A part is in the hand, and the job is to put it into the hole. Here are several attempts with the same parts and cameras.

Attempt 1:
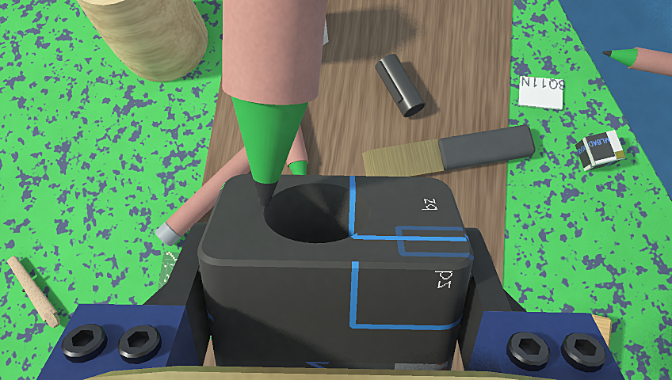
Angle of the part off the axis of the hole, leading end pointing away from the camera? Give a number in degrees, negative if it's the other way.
-5
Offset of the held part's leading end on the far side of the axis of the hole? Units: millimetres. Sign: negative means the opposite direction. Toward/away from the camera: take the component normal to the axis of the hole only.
2.5
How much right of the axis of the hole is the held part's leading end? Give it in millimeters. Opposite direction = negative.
-9.7
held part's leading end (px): (264, 204)
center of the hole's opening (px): (317, 210)

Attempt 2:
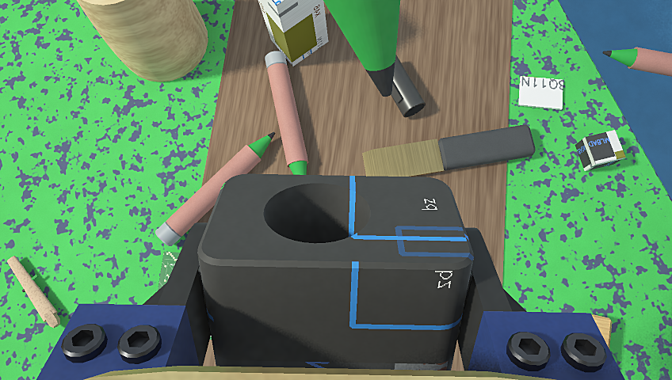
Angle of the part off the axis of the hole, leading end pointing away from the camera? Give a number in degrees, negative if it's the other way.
9
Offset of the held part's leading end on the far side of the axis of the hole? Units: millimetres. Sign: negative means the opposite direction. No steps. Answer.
-2.4
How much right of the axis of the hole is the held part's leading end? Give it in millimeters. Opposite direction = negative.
11.1
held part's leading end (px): (386, 93)
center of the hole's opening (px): (317, 210)

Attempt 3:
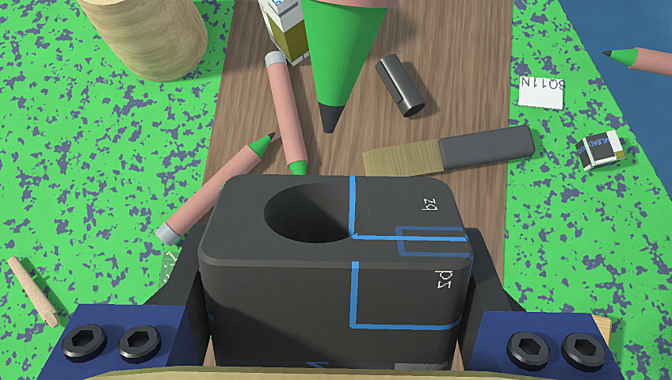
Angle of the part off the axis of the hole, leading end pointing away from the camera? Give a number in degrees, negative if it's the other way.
-3
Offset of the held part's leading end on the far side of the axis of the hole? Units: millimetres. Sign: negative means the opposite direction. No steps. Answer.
0.8
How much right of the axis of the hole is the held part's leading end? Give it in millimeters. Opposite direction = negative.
1.9
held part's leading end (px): (328, 131)
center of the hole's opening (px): (317, 210)

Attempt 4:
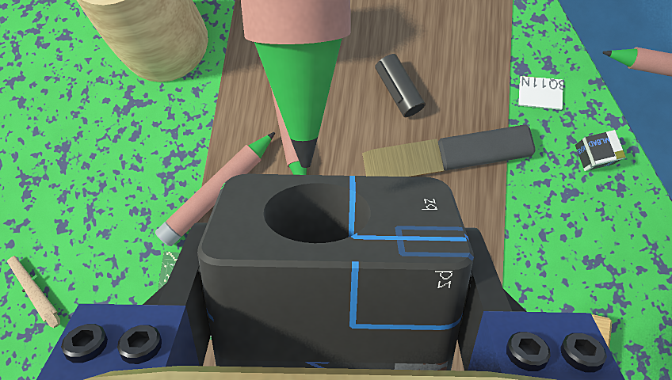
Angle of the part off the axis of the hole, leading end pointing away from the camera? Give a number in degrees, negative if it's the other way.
-5
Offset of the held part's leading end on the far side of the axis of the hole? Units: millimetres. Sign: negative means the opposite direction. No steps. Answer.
-1.9
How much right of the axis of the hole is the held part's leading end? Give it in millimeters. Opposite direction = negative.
-1.9
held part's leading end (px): (305, 165)
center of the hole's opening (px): (317, 210)

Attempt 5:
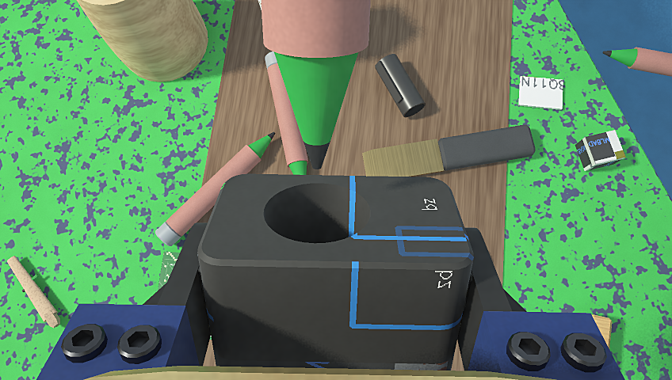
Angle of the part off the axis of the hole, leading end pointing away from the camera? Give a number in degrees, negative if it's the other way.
0
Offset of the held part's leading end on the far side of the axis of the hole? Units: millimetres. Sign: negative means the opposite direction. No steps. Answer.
0.0
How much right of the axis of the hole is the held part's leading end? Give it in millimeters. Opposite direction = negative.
0.0
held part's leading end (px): (317, 167)
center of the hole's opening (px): (317, 210)

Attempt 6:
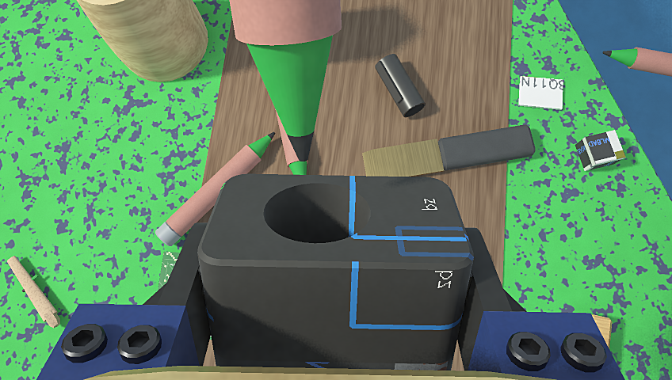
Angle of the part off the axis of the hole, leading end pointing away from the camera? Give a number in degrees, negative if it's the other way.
-1
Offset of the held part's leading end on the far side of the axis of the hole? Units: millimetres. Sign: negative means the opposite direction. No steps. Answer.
-0.4
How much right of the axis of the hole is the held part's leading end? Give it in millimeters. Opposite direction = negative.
-2.4
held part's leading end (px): (303, 159)
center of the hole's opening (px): (317, 210)

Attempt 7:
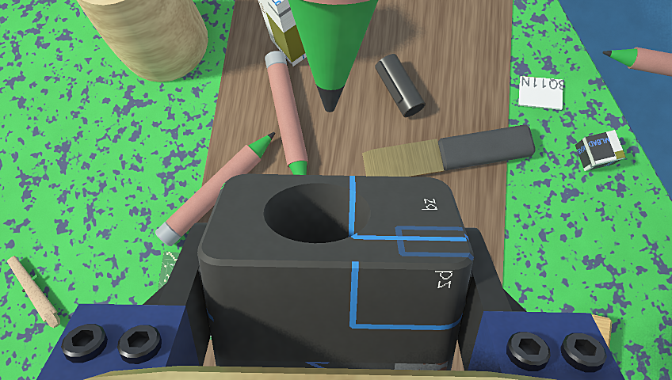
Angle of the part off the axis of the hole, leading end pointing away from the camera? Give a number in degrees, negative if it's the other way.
16
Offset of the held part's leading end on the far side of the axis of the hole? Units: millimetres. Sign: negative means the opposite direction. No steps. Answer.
-1.4
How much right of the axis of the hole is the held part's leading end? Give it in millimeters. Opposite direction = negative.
2.1
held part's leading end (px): (329, 109)
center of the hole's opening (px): (317, 210)

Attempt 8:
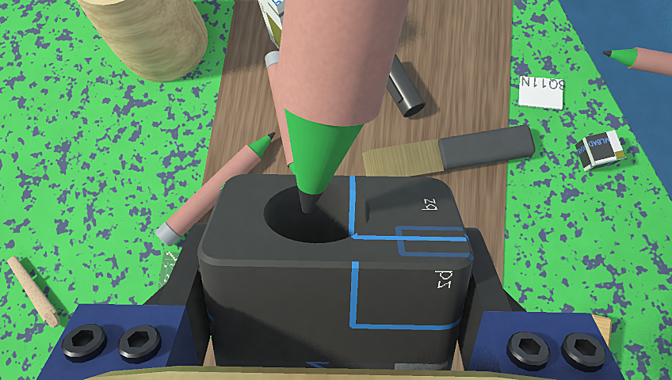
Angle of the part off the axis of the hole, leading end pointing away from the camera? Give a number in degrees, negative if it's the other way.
5
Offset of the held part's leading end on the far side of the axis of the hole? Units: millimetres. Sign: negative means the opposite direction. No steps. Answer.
-4.1
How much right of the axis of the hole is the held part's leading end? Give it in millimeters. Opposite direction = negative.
-1.9
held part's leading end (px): (306, 210)
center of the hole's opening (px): (317, 210)
